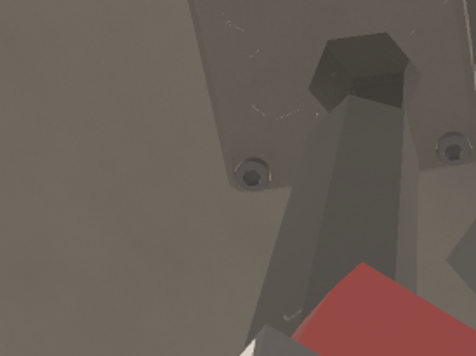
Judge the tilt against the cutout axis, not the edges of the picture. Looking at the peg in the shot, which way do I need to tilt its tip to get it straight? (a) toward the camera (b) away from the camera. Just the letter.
a

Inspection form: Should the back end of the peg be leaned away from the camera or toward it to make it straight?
The back end should be leaned 7° away from the camera.

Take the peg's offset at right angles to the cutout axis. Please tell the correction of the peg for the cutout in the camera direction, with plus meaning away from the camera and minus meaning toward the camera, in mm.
-1 mm

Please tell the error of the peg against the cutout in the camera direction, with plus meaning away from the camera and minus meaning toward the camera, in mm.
+1 mm

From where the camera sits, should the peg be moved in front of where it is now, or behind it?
in front

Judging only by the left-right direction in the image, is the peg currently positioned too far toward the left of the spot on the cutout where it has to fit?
No

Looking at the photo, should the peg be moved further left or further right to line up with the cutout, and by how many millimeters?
Further left, 1 mm

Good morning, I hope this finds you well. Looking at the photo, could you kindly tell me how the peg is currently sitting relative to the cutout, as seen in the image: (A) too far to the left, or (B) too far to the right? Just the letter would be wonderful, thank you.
B
